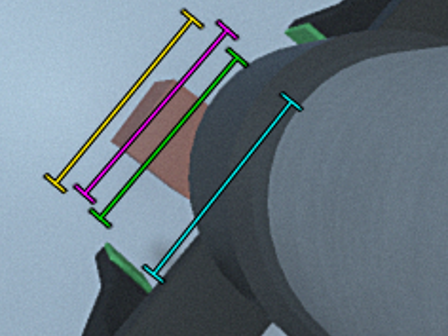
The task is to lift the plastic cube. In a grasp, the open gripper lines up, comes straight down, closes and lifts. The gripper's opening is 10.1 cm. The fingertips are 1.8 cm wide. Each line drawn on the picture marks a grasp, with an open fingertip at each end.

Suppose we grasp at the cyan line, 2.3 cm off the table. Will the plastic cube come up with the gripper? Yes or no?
No
